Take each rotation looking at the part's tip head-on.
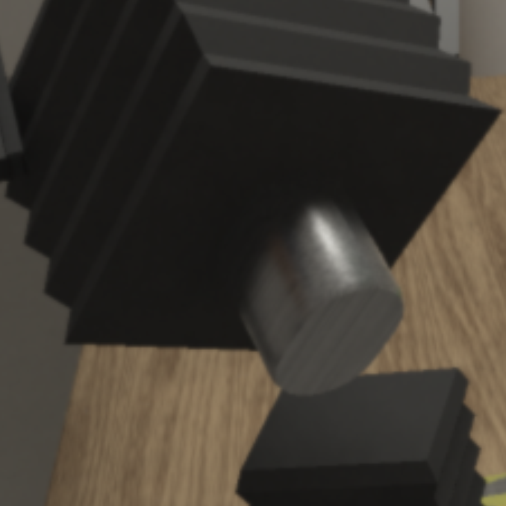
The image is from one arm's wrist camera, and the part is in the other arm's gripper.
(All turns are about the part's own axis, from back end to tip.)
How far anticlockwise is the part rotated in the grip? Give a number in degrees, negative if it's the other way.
-31
